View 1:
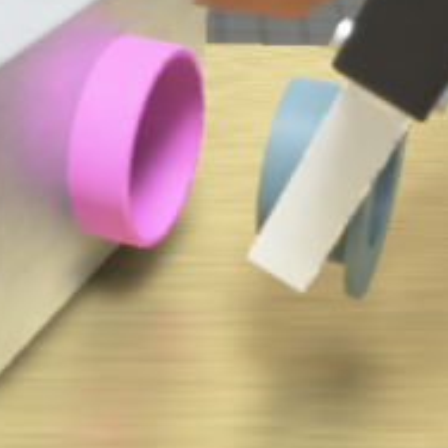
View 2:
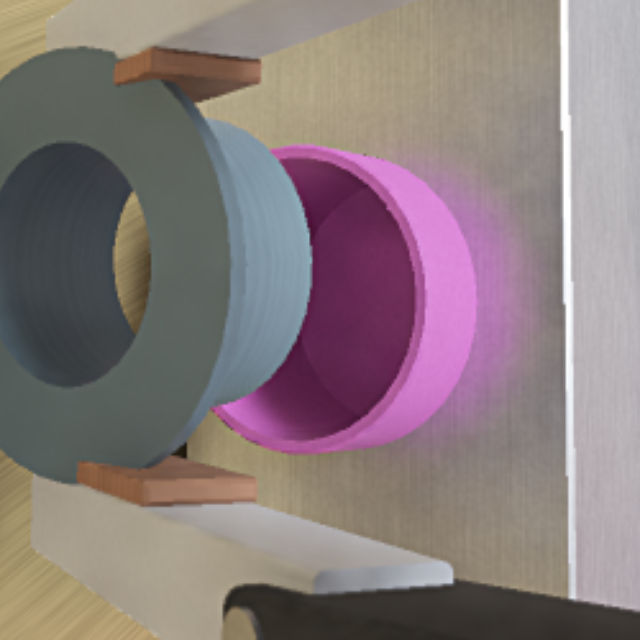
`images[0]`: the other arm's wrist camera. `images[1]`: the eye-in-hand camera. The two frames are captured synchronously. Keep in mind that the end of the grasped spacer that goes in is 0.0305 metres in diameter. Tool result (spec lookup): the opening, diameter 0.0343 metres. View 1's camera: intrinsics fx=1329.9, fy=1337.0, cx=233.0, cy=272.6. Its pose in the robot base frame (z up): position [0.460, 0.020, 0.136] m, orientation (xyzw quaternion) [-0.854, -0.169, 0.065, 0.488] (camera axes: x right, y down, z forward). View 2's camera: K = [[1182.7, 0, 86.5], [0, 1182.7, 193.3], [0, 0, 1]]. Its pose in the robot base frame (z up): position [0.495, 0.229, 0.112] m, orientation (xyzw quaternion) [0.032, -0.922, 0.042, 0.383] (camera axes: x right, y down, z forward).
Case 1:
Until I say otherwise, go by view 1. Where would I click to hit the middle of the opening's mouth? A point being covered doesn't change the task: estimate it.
(167, 148)
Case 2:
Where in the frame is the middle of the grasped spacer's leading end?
(280, 162)
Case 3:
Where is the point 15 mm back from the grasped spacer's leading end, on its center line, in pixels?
(363, 178)
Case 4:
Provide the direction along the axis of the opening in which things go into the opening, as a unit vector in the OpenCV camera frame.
[-0.93, -0.23, 0.28]
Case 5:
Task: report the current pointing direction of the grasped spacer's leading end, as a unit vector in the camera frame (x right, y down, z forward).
[-0.95, -0.21, 0.22]
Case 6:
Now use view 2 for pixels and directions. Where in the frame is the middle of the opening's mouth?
(288, 297)
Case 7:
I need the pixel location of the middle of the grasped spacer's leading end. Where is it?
(191, 261)
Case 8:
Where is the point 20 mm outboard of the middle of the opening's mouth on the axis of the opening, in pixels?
(181, 292)
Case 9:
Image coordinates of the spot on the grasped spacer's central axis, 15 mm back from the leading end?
(90, 263)
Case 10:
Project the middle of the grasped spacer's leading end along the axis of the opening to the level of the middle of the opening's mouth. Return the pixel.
(315, 271)
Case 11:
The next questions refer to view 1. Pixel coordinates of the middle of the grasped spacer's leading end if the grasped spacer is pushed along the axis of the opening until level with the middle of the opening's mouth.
(161, 136)
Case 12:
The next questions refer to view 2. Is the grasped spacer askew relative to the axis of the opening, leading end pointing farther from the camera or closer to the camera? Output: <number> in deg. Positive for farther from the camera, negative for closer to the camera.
-1
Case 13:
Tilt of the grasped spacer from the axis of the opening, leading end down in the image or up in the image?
up
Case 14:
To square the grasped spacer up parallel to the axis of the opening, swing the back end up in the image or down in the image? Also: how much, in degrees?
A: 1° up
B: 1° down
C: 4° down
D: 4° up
D
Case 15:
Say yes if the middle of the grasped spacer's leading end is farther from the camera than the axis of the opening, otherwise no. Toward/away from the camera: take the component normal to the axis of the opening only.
no
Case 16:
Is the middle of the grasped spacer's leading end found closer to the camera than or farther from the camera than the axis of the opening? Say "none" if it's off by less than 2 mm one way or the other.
closer
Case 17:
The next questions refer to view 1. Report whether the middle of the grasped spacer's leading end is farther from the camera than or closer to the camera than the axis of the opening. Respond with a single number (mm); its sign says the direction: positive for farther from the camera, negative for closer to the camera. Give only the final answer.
-4.5
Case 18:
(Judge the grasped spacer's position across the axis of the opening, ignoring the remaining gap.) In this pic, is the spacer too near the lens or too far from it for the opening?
Too near
